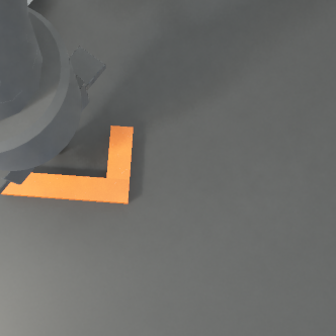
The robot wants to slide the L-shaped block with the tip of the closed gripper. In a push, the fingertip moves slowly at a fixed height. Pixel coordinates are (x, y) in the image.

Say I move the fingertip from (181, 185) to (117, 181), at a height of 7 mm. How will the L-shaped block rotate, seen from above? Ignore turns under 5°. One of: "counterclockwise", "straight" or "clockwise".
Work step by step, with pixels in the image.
In the image, it goes mostly left.
The center of mass is at (81, 177).
The push's line passes through the center of mass.
Pushing left, through the center of mass, slides it with almost no turn.
Answer: straight
